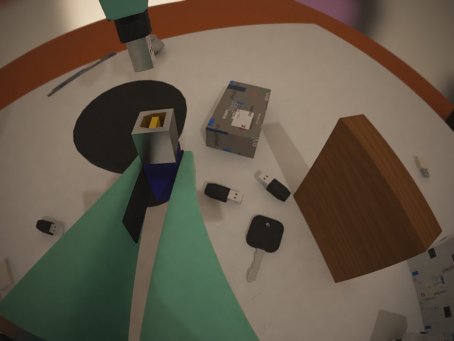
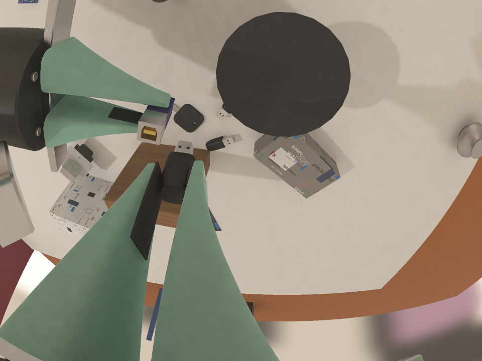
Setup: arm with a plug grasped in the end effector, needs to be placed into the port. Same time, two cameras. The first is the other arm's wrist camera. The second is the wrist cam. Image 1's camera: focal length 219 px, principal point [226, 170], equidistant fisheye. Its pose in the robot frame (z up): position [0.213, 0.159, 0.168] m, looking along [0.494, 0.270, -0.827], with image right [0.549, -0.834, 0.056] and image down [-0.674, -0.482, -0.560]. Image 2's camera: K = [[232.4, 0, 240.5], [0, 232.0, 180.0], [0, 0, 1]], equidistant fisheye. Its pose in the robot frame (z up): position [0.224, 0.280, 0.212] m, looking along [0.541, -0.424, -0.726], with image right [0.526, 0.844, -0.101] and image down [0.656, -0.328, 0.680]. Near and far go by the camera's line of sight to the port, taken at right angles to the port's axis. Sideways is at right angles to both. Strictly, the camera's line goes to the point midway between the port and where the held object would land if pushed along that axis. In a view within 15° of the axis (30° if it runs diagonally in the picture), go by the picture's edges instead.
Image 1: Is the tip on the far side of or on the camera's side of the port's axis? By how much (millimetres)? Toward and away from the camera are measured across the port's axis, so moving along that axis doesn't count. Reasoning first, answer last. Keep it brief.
Image 1: tip at [145, 67], port at [153, 120]
Image 2: tip at [184, 147], port at [149, 133]
Let g be the gap along the axis, d the offset away from image 1's camera, and s the offset to the right in image 1
s ≈ 1.3 mm
In image 1 it looks 20.0 mm out along the axis: 0.85 g + 0.53 d - 0.01 s = 20.0
In image 2 it looks 17.4 mm across the axis (right is positive): 0.85 d + 0.53 s = 17.4
Solving: g = 11.3 mm, d = 19.7 mm
So: Far side, 19.7 mm

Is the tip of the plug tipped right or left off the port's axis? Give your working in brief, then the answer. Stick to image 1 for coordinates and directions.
Tip at [145, 67]
10 mm back along its center line: [138, 42]
If it were straight, that would be at [141, 41]
The difference has a component of 2.8 px left
At about 2.9 px/mm, that's 2.8 / 2.9 = 1.0 mm
Its rear end leans asin(1.0 / 10) = 6° that way, so its tip points right
So: Right
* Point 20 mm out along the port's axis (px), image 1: [140, 60]
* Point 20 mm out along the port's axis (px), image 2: [137, 158]
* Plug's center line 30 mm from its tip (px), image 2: [174, 191]
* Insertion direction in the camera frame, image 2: [-0.06, -0.69, 0.72]
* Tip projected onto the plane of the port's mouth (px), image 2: [187, 134]
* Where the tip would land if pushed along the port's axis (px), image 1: [151, 93]
